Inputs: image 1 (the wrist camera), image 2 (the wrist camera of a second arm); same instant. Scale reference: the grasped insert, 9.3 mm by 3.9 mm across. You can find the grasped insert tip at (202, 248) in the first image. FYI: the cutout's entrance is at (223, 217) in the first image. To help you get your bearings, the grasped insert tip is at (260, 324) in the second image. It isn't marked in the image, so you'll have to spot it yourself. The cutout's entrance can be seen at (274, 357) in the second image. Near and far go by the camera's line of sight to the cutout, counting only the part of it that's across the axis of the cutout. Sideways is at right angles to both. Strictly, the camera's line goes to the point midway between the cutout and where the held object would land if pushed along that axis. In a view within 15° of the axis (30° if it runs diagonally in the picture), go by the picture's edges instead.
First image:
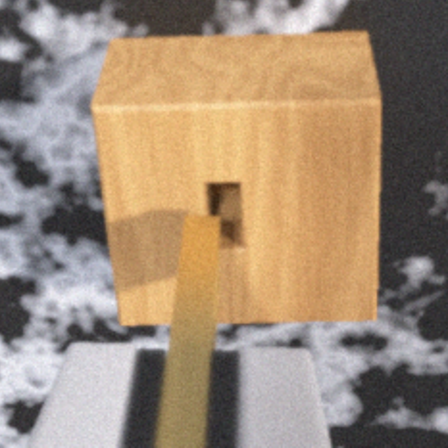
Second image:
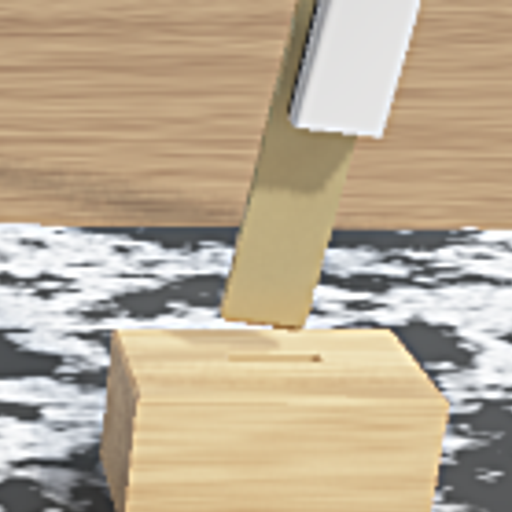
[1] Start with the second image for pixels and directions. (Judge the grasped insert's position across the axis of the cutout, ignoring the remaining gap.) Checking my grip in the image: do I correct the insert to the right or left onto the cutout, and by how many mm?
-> Right, 2.0 mm

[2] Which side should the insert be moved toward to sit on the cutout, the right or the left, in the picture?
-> right

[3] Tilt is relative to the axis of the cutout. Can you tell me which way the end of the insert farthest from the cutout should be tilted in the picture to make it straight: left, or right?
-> Left

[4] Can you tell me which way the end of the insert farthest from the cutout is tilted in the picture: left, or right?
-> Right

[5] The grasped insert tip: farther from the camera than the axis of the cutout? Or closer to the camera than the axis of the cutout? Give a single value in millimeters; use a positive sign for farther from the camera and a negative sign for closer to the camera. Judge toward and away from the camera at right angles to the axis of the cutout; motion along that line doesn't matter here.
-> 2.0
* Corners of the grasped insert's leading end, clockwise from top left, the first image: (191, 217), (214, 217), (213, 278), (191, 277)
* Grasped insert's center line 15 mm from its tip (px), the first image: (194, 336)
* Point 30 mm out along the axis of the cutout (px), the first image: (211, 441)
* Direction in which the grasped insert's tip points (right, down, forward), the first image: [0.02, -0.31, 0.95]
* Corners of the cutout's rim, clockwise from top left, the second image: (228, 352), (315, 352), (321, 361), (233, 361)
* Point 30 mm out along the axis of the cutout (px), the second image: (310, 84)
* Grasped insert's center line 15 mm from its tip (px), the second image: (294, 192)
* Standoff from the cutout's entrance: 3.3 mm
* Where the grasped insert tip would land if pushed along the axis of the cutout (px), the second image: (256, 352)
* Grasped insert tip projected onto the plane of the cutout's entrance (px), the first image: (204, 229)
